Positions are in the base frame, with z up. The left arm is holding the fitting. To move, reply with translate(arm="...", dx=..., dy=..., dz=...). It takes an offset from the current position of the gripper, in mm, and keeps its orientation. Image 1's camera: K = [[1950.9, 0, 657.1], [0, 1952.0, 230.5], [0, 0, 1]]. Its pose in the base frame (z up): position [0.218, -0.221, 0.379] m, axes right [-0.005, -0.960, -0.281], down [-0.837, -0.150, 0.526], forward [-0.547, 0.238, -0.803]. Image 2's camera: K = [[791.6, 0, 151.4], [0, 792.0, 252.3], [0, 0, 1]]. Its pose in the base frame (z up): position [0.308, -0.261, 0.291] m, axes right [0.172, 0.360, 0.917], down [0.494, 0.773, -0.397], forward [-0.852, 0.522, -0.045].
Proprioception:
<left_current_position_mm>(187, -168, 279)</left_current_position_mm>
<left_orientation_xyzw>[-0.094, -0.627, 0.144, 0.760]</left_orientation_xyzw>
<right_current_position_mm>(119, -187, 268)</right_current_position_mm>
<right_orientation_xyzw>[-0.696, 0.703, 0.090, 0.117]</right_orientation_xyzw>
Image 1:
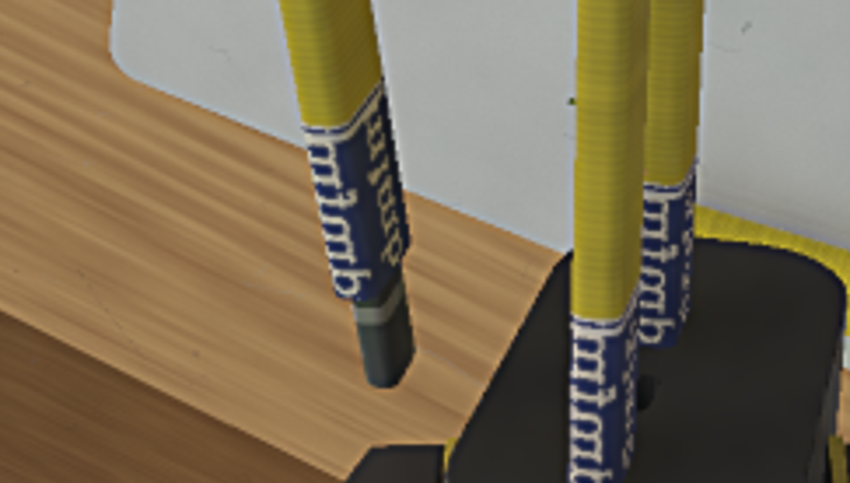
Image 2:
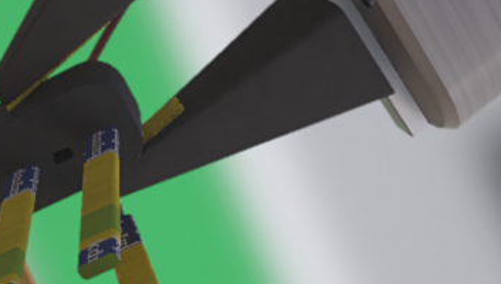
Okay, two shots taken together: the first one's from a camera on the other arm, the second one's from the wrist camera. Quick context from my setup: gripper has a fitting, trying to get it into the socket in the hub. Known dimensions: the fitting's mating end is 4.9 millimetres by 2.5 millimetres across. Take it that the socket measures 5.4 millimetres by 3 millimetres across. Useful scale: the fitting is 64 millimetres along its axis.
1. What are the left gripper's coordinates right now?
(187, -168, 279)
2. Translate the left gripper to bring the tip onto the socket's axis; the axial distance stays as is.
translate(arm="left", dx=-1, dy=-16, dz=-6)
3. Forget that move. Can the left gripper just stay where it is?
translate(arm="left", dx=0, dy=0, dz=0)
